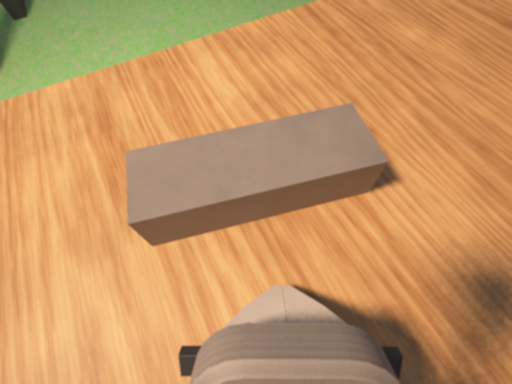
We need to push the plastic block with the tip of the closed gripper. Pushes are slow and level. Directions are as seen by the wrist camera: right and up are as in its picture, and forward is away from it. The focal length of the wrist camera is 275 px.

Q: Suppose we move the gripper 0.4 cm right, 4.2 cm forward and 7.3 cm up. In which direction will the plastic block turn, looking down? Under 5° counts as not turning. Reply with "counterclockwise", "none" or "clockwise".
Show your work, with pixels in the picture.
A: The push goes from (281, 291) to (281, 176).
In the picture, it goes mostly up.
The center of mass is at (254, 173). Projected to the push's height, it's at (255, 184).
The push's line passes right of the center of mass.
Pushing up, right of the center of mass, turns it counterclockwise.
Answer: counterclockwise
